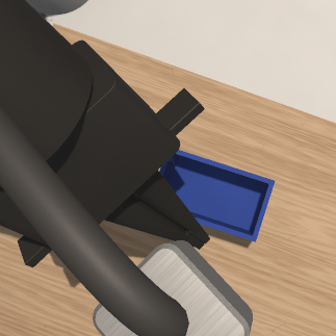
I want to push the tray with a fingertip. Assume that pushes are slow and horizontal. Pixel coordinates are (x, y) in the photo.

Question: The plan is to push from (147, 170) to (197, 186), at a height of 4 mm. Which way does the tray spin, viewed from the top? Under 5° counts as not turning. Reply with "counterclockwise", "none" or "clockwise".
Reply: none
